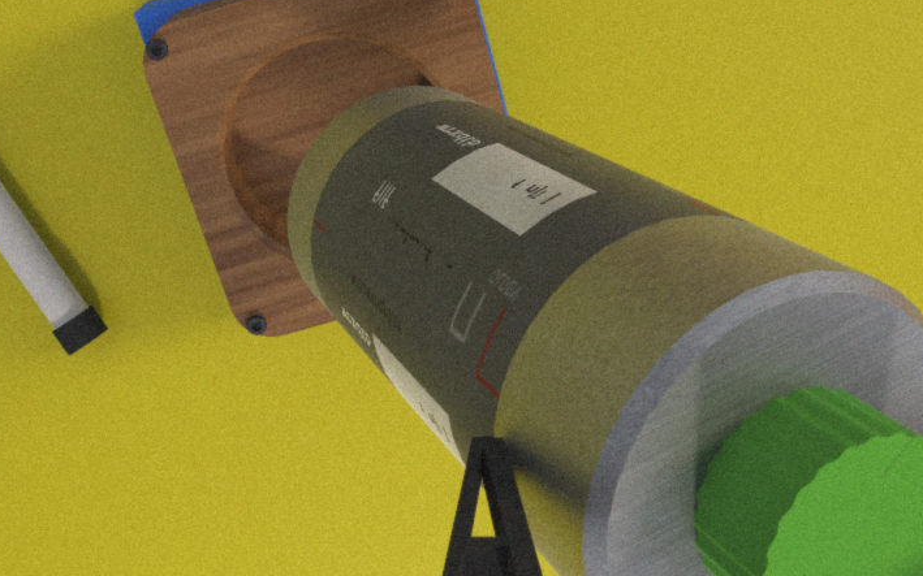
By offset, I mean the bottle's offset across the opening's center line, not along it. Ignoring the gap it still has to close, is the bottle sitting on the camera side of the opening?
No
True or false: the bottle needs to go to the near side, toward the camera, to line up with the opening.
True
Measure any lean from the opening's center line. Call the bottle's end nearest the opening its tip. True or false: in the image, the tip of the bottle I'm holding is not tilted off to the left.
False
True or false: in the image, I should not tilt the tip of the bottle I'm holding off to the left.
True
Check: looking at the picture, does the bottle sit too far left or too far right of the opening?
Too far right
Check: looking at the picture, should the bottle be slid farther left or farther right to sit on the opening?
Farther left
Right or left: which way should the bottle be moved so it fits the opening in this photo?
left
